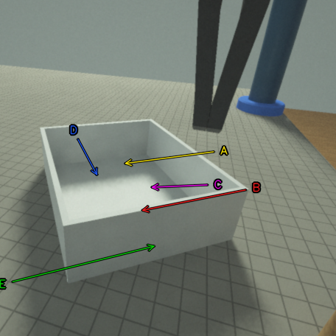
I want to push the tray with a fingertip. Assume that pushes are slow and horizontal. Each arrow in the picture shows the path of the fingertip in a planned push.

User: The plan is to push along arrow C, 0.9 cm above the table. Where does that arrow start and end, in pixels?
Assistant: From [207, 184] to [152, 187]

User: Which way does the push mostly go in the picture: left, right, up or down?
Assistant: left

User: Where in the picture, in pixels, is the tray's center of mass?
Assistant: [122, 182]

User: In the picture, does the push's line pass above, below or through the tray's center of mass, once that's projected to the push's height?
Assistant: Through it

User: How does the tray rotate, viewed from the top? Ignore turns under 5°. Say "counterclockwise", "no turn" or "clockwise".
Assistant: no turn
